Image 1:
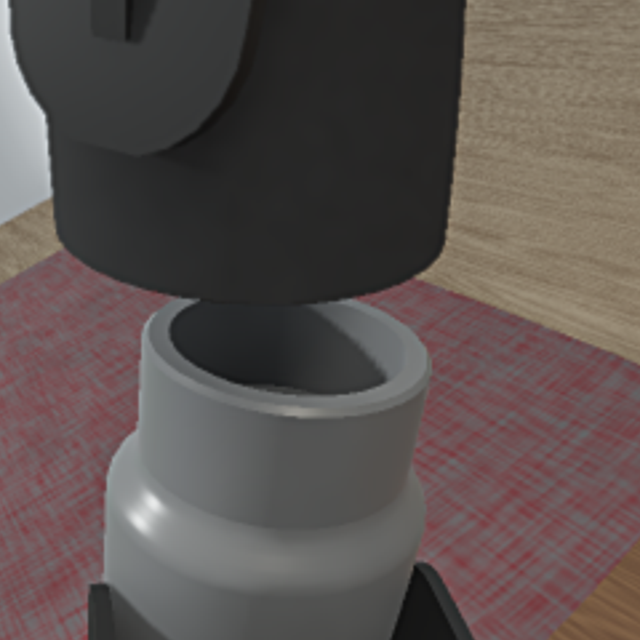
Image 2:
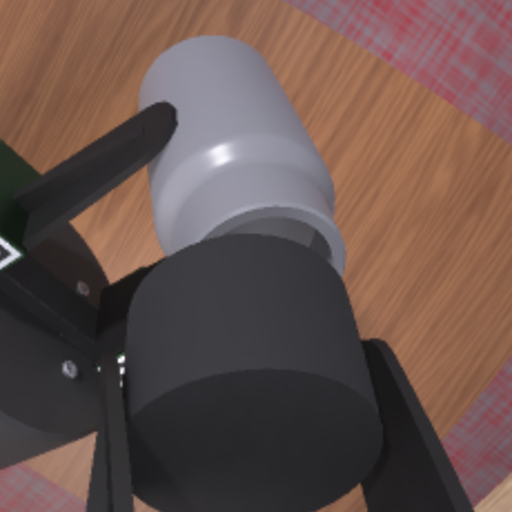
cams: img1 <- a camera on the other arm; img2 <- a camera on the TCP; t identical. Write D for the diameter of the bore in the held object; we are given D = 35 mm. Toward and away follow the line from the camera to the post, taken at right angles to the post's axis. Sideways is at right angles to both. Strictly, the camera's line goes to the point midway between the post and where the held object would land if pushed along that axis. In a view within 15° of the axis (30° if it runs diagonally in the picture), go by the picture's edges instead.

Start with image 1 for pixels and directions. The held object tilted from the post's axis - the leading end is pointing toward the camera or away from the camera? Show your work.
Leading end at [250, 216]
10 mm back along its center line: [251, 119]
If it were straight, that would be at [256, 117]
The difference has a component of 1.5 px toward the camera
At about 1.8 px/mm, that's 1.5 / 1.8 = 0.8 mm
Its tail end leans asin(0.8 / 10) = 5° that way, so its leading end points away from the camera
Answer: away
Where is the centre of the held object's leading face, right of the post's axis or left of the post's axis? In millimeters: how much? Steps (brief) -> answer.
Leading end at [250, 216], post at [288, 337]
Gap along the axis ≈ 15.4 mm
Pushed straight on, it lands at [238, 356]
Its miss has a component of 47.6 px left
Scale that way ≈ 9.08 px/mm
Offset = 47.6 / 9.08 = 5.2 mm
Answer: left, 5.2 mm
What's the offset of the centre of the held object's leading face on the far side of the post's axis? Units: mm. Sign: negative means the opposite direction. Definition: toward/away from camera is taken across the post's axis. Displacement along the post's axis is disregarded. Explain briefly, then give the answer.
Image 1: leading end at [250, 216], post at [288, 337]
Image 2: leading end at [239, 323], post at [265, 275]
Let g be the gap along the axis, d the offset away from image 1's camera, and s the offset to the right in image 1
s ≈ -5.2 mm
In image 1 it looks 11.3 mm out along the axis: 0.91 g + 0.41 d + 0.01 s = 11.3
In image 2 it looks -6.7 mm across the axis (right is positive): 1.0 d + 0.07 s = -6.7
Solving: g = 15.3 mm, d = -6.3 mm
Answer: -6.3
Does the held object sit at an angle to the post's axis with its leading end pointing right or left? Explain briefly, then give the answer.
Leading end at [250, 216]
10 mm back along its center line: [251, 119]
If it were straight, that would be at [256, 117]
The difference has a component of 4.6 px left
At about 10.46 px/mm, that's 4.6 / 10.46 = 0.4 mm
Its tail end leans asin(0.4 / 10) = 2° that way, so its leading end points right
Answer: right
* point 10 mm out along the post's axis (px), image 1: [298, 252]
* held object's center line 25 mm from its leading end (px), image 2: [248, 438]
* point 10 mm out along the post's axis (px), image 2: [275, 309]
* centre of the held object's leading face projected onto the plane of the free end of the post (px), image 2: [226, 267]
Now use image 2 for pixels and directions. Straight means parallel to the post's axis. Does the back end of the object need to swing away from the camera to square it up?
Yes
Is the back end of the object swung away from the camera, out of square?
No
